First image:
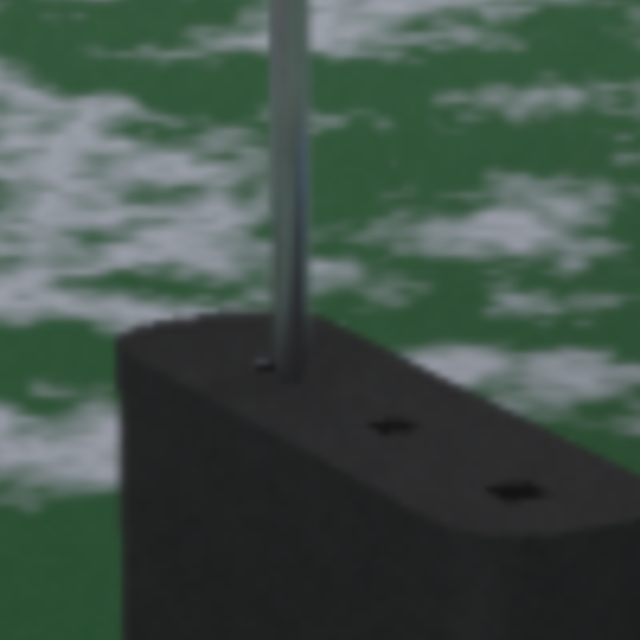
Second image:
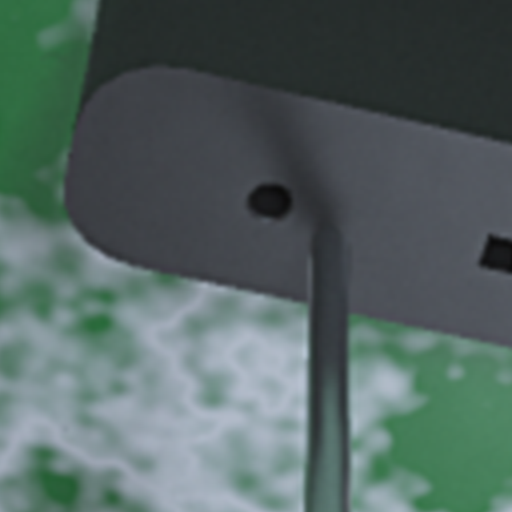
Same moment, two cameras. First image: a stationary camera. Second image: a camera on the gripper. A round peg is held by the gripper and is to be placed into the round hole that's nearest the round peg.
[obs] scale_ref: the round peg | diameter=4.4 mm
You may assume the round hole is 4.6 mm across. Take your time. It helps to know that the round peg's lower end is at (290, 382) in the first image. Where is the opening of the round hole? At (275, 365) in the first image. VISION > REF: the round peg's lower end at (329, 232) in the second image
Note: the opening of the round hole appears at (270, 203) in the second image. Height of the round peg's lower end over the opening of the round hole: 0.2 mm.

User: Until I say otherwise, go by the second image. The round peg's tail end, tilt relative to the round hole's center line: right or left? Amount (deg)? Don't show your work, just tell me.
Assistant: 0 deg

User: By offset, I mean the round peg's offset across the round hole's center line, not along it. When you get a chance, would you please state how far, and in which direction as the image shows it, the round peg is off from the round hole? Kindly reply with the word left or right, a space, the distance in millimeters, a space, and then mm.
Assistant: right 6.5 mm

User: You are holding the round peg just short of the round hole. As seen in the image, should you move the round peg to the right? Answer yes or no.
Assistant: No

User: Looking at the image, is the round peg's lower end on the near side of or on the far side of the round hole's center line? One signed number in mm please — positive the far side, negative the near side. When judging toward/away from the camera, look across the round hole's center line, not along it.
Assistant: 3.7

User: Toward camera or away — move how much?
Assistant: 3.7 mm toward the camera.

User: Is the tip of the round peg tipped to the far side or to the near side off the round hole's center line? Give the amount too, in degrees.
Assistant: far side, 1 deg
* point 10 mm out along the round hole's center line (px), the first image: (275, 276)
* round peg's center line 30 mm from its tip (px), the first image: (290, 107)
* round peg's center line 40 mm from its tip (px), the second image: (328, 479)
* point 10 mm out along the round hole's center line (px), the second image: (268, 257)
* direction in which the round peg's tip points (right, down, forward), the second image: [0.01, -0.56, 0.83]
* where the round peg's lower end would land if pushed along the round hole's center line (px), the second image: (329, 231)
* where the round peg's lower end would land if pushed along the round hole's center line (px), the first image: (290, 383)
